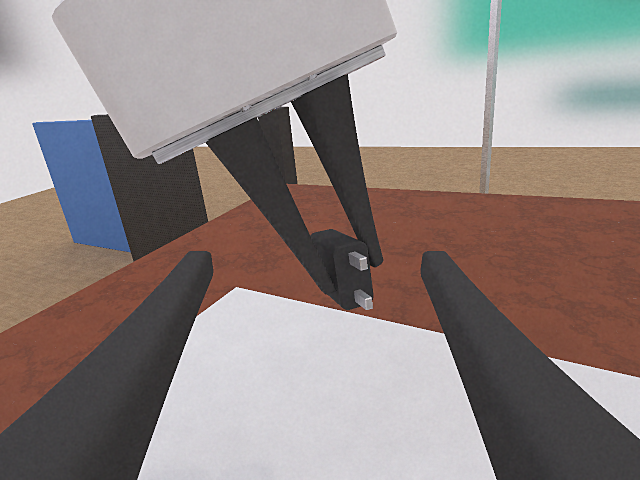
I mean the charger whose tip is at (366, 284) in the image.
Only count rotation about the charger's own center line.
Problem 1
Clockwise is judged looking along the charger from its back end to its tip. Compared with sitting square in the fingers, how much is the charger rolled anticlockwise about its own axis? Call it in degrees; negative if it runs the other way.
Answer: +17
